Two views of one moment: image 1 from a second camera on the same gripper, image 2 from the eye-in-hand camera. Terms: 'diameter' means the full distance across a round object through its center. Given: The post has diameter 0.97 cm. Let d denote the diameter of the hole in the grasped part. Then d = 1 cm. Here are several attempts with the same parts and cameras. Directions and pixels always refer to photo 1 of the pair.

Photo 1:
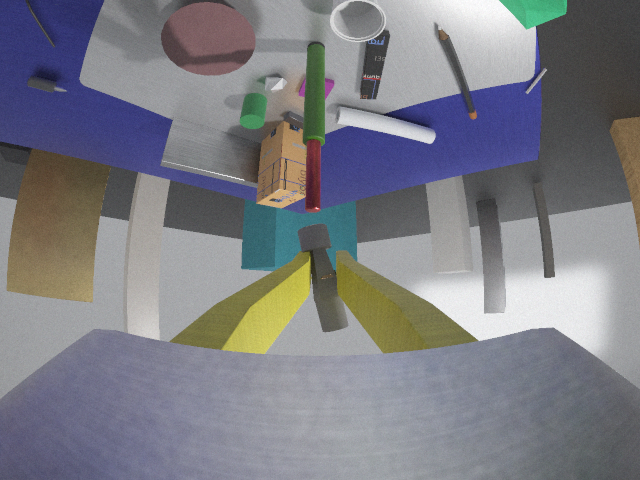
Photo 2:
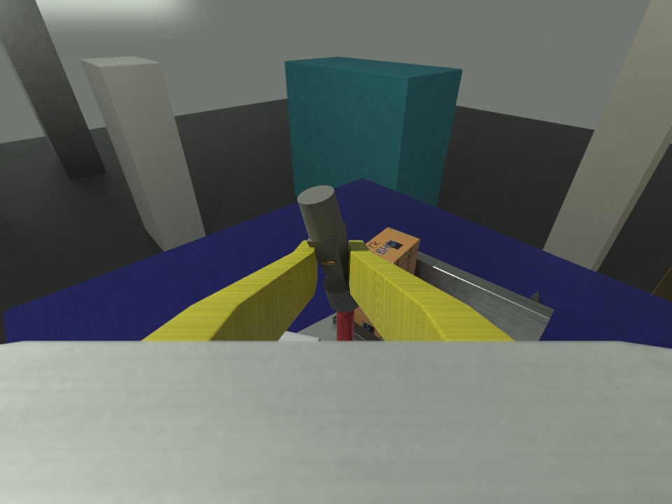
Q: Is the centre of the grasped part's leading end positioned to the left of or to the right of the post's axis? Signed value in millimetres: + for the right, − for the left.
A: -0.5

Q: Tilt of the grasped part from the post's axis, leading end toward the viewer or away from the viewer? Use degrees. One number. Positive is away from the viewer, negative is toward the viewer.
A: 2

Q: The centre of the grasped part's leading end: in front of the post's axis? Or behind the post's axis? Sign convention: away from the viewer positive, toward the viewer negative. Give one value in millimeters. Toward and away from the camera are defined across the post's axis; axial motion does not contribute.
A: -4.3

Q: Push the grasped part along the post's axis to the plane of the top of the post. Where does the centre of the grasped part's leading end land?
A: [312, 208]

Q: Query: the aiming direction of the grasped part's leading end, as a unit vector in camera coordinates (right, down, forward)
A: [-0.23, -0.95, 0.20]

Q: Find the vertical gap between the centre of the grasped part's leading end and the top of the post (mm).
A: 12.3

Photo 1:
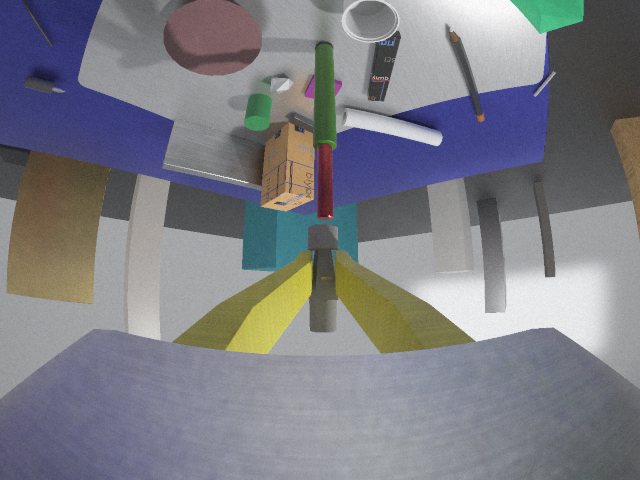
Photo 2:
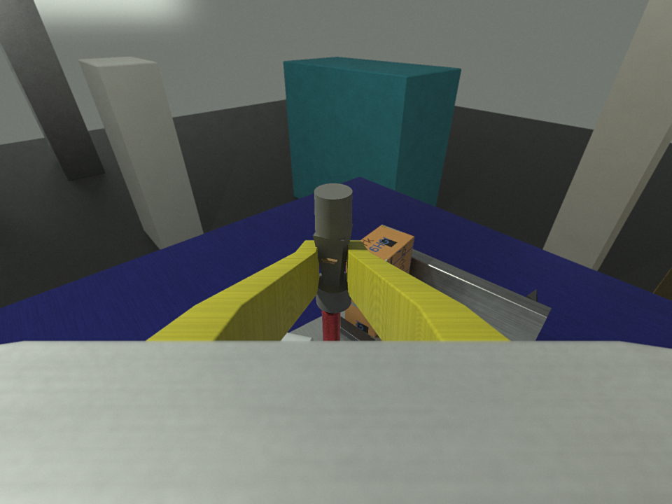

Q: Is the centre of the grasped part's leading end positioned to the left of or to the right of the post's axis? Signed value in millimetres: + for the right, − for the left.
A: -1.5

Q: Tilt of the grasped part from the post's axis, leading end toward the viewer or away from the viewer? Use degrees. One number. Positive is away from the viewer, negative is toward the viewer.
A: 0

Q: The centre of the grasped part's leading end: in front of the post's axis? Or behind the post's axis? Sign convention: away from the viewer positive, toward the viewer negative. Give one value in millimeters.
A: -0.7

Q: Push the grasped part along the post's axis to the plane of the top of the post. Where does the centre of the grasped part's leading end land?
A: [322, 218]

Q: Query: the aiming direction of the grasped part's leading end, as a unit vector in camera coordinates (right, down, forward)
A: [0.00, -0.98, 0.19]

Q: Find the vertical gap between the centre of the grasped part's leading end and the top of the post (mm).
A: 5.6

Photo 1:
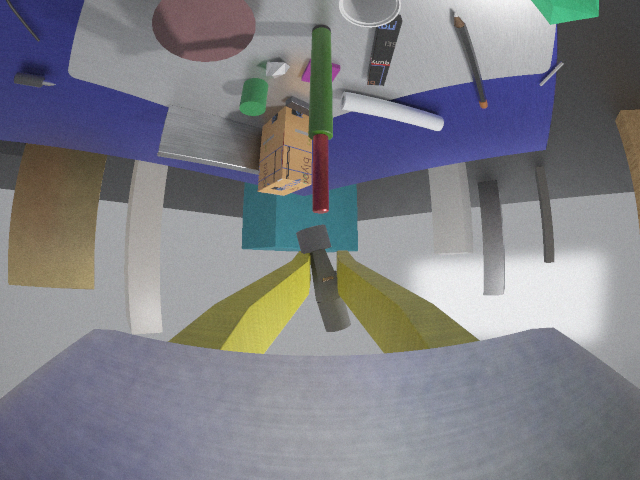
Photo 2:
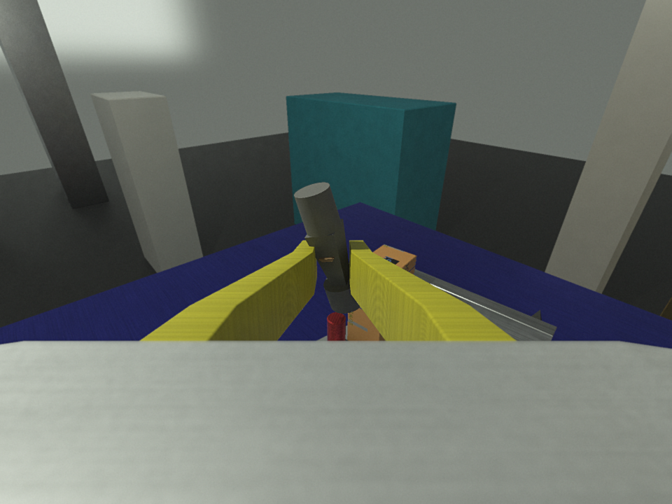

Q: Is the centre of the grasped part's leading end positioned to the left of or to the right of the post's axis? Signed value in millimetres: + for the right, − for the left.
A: -5.8

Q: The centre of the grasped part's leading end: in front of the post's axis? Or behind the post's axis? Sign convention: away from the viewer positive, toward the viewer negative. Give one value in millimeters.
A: 0.4

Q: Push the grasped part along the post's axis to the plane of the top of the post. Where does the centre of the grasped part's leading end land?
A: [310, 212]

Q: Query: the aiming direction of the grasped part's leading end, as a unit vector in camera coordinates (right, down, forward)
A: [-0.27, -0.96, 0.09]

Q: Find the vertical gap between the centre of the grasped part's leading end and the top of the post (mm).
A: 10.0

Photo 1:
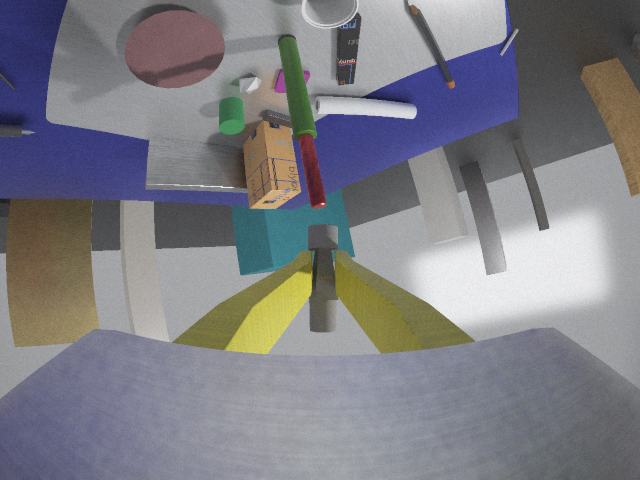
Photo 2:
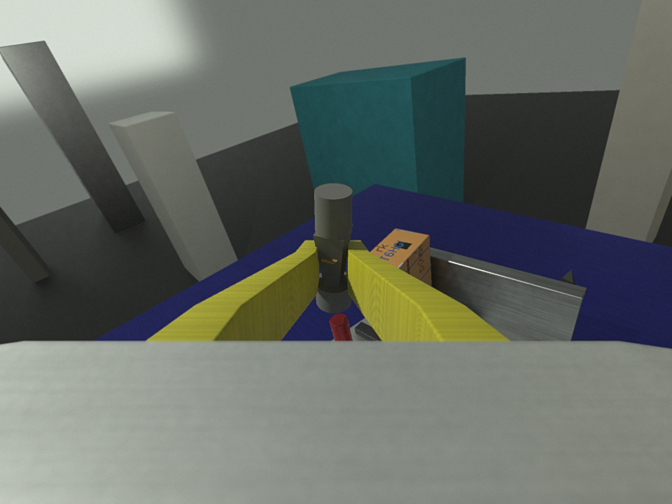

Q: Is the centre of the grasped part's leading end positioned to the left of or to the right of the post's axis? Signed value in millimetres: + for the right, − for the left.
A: -0.1

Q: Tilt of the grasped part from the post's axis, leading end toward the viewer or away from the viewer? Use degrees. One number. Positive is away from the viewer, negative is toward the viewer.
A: 3

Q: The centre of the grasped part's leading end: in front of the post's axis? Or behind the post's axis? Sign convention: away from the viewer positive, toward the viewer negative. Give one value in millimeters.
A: 0.0

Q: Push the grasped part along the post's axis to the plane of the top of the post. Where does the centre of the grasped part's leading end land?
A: [318, 206]

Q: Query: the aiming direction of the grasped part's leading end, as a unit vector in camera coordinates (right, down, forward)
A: [0.00, -0.98, 0.19]

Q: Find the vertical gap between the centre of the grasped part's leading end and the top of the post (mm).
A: 12.8

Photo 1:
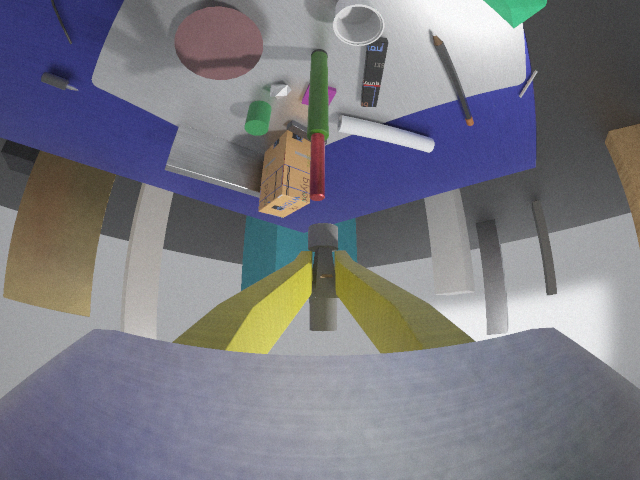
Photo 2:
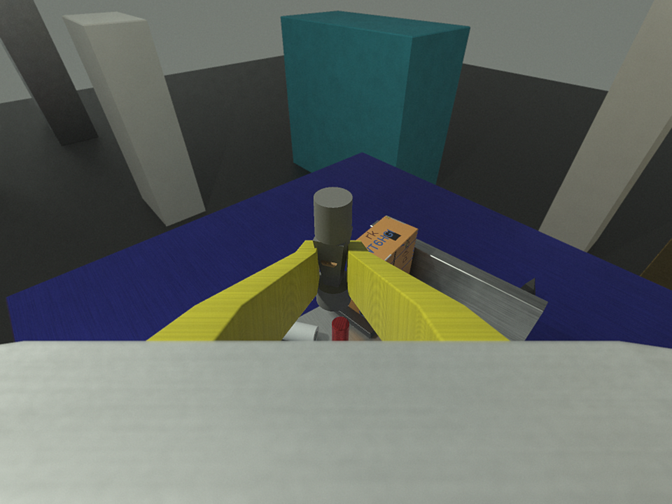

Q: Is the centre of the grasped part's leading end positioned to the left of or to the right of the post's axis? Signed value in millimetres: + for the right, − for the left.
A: 3.7

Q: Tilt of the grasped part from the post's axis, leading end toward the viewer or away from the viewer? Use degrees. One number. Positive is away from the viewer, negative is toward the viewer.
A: 0

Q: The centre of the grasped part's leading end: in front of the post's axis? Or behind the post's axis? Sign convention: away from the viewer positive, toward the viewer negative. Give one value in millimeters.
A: 1.0

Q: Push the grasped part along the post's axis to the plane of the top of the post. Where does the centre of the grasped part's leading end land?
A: [323, 198]

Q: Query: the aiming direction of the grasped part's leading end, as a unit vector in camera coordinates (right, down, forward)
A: [0.00, -0.96, 0.29]

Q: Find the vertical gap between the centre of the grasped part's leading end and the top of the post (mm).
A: 19.1

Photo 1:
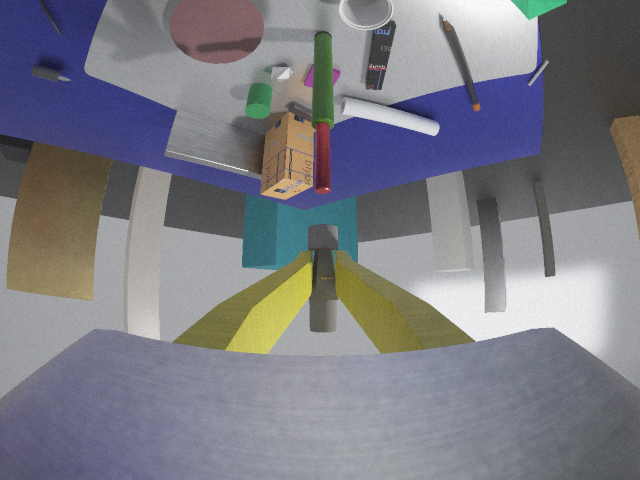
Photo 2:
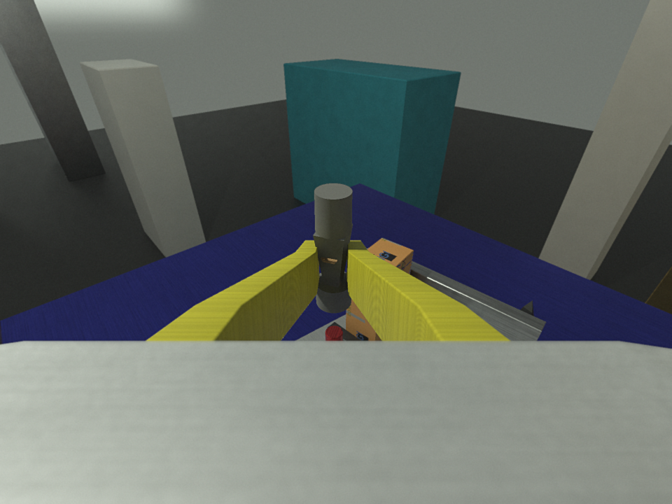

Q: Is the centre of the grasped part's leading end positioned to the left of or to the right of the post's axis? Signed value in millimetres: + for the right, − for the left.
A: 0.0

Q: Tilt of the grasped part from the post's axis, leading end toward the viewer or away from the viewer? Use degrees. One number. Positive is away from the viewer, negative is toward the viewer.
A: 0

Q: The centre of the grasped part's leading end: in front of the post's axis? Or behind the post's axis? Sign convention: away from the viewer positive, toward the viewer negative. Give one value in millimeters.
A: 0.0

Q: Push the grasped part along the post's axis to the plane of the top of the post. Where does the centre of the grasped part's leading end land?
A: [322, 191]

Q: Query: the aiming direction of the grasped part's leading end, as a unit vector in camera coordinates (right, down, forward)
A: [0.00, -0.98, 0.19]

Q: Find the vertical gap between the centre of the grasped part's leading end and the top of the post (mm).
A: 22.6
